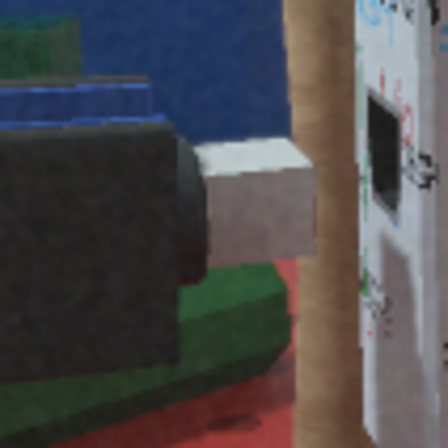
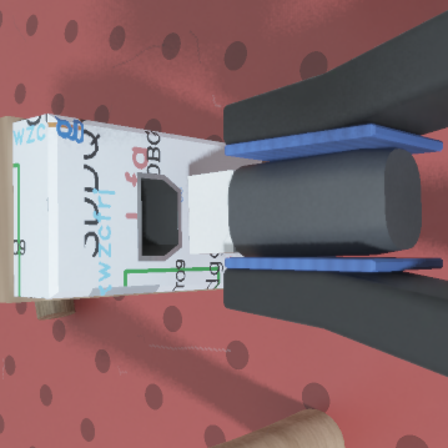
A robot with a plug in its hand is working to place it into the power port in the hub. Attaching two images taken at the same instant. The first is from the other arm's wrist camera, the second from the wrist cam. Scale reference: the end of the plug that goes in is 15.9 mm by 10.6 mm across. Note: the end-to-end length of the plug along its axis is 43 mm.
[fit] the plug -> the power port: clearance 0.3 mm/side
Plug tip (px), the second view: (204, 215)

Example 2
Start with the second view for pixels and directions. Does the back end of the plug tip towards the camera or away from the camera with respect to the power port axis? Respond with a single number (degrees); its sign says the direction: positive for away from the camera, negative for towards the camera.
1
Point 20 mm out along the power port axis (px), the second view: (232, 213)
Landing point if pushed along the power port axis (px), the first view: (384, 191)
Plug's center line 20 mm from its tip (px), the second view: (285, 209)
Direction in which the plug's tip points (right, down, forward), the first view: [0.94, -0.06, 0.32]
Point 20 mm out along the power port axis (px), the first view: (202, 168)
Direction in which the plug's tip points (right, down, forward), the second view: [-0.70, 0.03, 0.72]
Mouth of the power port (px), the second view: (160, 217)
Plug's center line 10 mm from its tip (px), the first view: (211, 207)

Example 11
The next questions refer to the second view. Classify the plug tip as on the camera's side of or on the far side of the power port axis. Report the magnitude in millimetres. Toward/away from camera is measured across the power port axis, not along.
4.1 mm to the far side
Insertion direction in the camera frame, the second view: [-0.68, 0.01, 0.73]
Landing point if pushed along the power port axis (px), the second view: (173, 217)
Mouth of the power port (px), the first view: (383, 154)
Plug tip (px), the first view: (303, 197)

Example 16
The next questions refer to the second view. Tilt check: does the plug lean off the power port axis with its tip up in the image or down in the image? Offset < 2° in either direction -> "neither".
neither

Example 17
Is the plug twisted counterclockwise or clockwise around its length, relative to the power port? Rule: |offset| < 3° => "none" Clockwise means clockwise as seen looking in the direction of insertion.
none
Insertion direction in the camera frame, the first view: [0.95, -0.04, 0.31]

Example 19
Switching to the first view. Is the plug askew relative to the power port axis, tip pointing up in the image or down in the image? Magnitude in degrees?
1° up

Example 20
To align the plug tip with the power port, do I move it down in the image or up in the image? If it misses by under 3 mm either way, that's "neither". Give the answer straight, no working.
Up

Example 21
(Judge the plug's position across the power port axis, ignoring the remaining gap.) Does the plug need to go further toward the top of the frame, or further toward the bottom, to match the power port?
Further toward the top
